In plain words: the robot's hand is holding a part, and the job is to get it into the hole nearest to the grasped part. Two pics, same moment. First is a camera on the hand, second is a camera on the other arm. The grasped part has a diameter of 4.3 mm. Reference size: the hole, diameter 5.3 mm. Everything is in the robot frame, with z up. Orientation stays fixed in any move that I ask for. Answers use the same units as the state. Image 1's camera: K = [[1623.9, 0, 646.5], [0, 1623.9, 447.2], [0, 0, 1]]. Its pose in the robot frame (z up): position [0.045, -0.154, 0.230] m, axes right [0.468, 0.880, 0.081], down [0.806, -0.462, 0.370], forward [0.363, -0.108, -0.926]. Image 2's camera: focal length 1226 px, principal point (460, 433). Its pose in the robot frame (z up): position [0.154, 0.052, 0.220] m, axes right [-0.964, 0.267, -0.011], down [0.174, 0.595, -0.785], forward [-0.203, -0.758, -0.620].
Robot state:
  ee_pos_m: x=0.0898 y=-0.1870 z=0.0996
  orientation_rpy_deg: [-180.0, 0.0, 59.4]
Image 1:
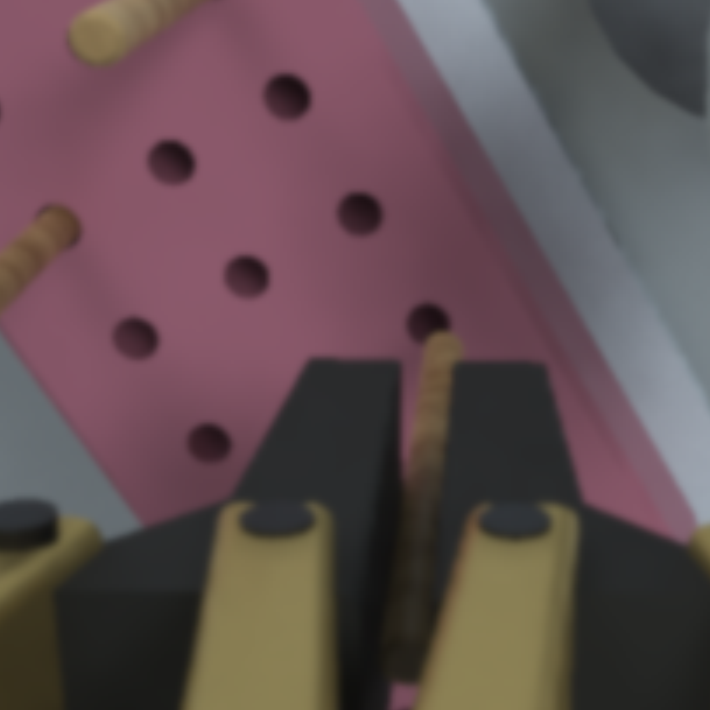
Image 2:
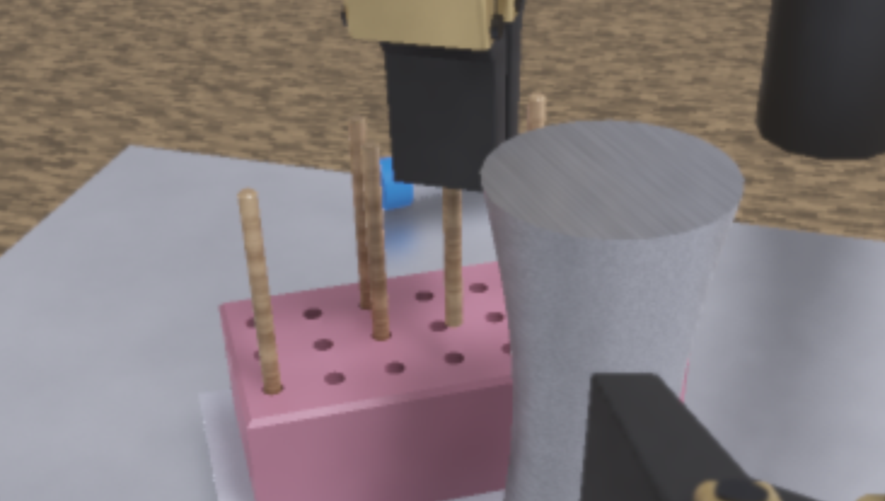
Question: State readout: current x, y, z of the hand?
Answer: x=0.0898 y=-0.1870 z=0.0996
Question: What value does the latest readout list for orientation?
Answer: [-180.0, 0.0, 59.4]
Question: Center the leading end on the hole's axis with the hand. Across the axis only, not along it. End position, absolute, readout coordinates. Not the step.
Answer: x=0.0894 y=-0.1894 z=0.0996
